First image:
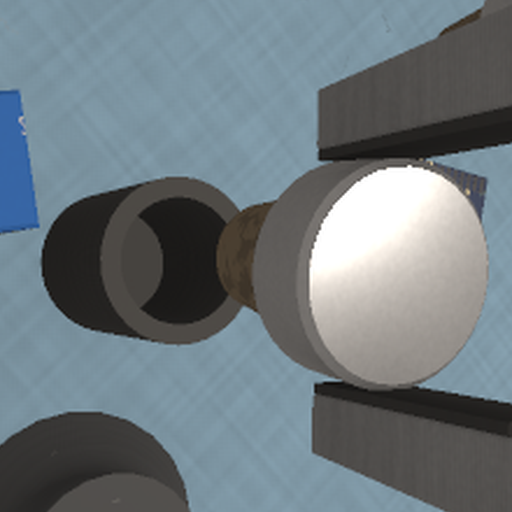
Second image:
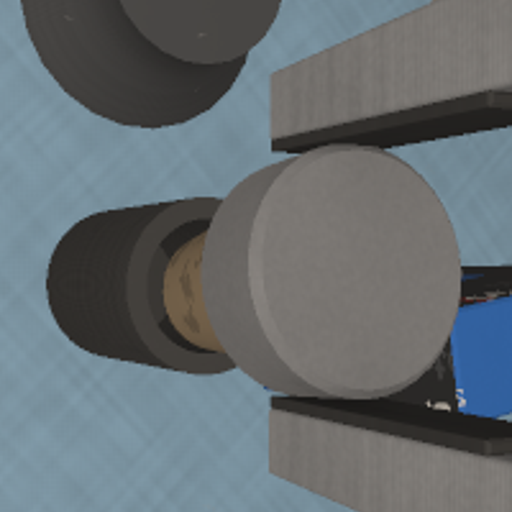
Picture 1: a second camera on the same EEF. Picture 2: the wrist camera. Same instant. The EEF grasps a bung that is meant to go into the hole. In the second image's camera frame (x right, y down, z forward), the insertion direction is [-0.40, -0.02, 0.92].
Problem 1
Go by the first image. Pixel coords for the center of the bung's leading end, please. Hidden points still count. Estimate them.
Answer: x=263, y=256
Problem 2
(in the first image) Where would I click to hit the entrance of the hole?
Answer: x=180, y=260
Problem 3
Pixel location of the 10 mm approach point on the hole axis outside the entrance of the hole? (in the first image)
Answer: x=207, y=260
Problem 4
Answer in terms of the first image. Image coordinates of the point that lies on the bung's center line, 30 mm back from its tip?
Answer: x=385, y=274
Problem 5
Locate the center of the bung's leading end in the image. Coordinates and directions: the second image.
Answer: x=215, y=291
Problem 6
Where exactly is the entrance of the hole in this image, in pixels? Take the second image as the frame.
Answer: x=207, y=286
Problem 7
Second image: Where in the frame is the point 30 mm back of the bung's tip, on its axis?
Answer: x=347, y=272
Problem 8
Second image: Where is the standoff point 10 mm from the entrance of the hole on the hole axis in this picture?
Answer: x=241, y=286
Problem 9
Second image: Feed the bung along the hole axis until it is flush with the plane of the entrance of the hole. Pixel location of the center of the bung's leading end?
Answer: x=166, y=290
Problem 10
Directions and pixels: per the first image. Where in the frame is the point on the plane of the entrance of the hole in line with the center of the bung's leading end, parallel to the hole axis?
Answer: x=219, y=258
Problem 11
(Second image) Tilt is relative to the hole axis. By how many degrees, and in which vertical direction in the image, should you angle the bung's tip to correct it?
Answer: 5° up
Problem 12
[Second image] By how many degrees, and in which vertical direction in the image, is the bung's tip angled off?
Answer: 5° down
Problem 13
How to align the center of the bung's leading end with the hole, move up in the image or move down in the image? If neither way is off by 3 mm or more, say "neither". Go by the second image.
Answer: neither
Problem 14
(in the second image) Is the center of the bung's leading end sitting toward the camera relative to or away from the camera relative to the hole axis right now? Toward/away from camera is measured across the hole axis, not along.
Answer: toward
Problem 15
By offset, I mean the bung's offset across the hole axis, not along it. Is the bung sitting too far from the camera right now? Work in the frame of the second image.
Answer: No
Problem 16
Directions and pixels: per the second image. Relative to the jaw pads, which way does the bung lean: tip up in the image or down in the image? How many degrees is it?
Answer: down, 5°
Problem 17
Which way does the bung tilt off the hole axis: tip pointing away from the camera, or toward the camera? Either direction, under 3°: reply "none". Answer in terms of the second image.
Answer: none
